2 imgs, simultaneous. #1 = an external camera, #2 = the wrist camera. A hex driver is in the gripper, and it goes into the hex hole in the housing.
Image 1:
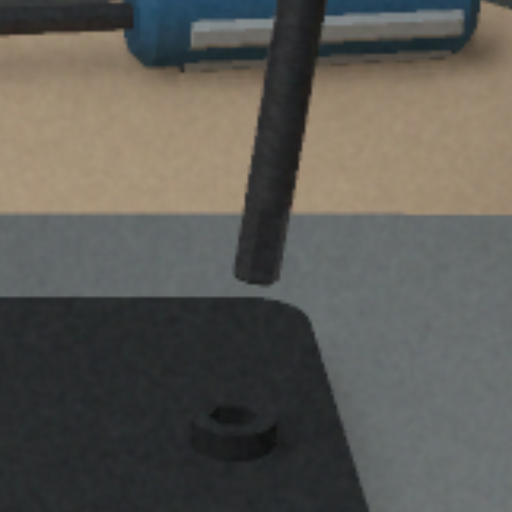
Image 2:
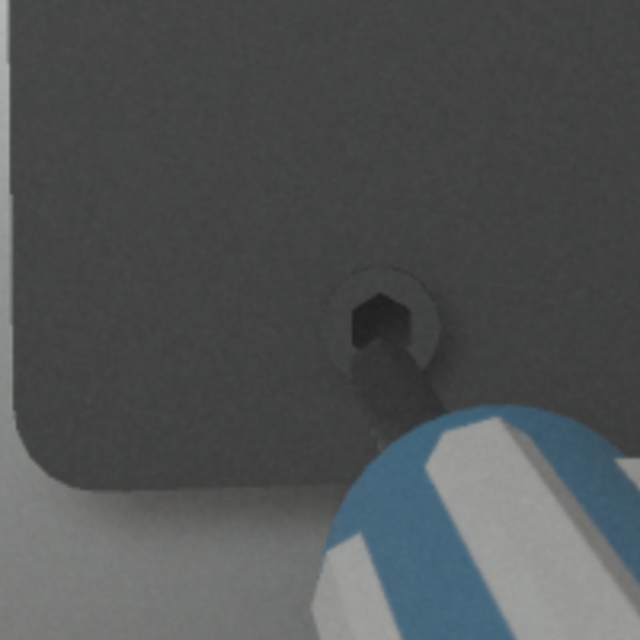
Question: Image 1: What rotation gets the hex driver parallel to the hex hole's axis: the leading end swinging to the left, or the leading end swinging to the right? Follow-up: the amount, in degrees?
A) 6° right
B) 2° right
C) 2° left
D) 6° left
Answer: A
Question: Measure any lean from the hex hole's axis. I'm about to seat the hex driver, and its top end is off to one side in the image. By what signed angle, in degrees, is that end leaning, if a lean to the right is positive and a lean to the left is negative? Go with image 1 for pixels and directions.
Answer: 6°
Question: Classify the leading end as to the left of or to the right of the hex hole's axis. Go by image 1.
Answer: Right
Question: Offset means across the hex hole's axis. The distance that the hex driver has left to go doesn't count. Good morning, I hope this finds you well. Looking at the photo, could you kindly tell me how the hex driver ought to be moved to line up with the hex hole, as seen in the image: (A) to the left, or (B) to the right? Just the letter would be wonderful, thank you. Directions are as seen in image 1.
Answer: A
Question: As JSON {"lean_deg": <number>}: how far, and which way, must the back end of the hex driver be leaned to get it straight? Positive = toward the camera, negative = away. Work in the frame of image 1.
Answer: {"lean_deg": 8}
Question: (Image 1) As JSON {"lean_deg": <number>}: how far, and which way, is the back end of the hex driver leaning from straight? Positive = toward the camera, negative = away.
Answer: {"lean_deg": -8}
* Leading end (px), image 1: [255, 280]
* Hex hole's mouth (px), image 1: [233, 415]
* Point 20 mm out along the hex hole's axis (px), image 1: [240, 271]
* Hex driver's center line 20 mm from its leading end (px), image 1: [281, 124]
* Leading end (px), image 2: [380, 370]
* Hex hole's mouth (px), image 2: [381, 327]
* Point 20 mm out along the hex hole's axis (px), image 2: [381, 349]
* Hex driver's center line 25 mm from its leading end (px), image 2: [424, 451]
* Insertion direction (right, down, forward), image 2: [0.02, 0.16, 0.99]
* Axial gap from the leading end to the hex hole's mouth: 19 mm
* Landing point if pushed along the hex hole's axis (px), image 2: [380, 347]
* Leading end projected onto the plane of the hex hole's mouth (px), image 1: [248, 416]
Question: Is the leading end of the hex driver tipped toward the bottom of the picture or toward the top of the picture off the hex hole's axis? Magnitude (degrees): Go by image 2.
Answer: 7° up
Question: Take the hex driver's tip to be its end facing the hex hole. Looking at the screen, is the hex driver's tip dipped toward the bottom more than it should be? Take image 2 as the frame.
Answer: No
